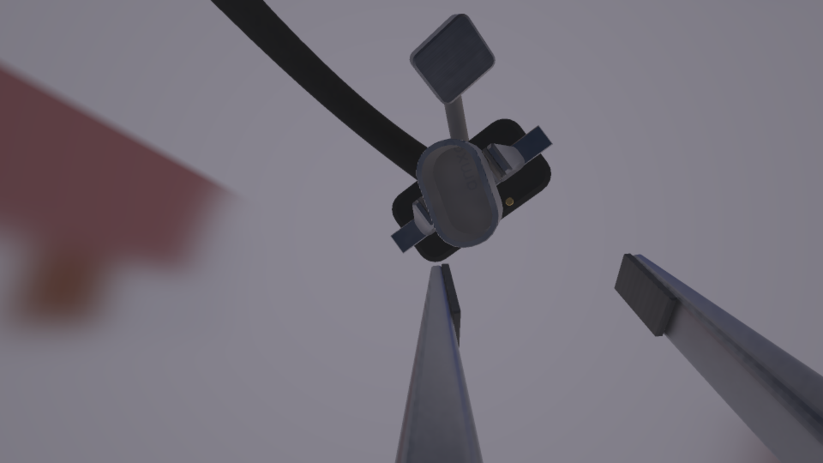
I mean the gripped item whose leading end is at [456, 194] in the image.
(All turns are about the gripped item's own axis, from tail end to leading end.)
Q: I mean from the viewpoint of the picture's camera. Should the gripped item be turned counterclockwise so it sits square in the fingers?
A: Yes
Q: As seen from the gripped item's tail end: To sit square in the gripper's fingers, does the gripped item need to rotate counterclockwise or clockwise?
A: Clockwise
